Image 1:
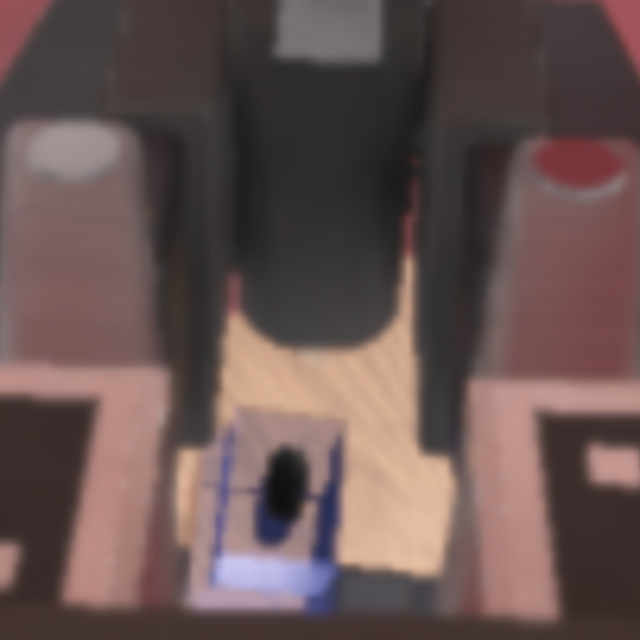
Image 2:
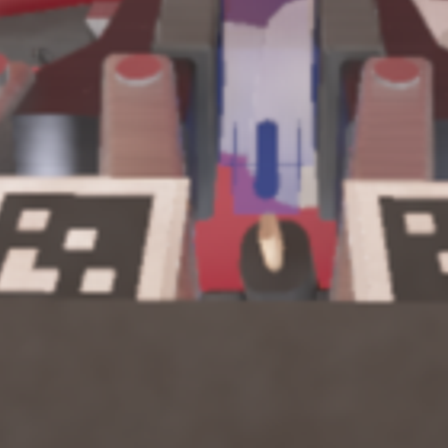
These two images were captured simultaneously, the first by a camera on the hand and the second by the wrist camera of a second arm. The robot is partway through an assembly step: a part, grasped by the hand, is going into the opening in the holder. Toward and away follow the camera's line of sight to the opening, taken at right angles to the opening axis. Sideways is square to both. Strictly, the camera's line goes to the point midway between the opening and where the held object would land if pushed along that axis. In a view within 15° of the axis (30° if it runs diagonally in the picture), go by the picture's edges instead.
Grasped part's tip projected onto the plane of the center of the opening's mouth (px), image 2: (268, 149)
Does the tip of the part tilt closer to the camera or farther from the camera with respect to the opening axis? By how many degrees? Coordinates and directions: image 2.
Closer, 10°
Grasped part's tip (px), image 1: (318, 338)
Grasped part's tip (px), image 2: (267, 226)
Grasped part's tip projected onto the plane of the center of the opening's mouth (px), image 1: (289, 408)
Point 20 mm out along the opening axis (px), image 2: (265, 272)
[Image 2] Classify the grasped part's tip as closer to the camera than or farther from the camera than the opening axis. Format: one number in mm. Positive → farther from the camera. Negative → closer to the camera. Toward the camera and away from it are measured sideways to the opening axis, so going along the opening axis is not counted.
6
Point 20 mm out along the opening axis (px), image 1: (321, 406)
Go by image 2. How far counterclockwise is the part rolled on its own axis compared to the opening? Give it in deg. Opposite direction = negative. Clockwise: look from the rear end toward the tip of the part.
2
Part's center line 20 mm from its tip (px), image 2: (282, 285)
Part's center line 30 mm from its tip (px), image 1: (326, 93)
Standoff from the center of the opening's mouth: 17 mm
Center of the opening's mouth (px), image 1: (286, 483)
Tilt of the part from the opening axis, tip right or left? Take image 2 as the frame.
Left
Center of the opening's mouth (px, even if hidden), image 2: (266, 181)
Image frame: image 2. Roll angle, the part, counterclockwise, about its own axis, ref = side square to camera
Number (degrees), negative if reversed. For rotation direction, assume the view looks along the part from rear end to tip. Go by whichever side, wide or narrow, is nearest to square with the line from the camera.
15
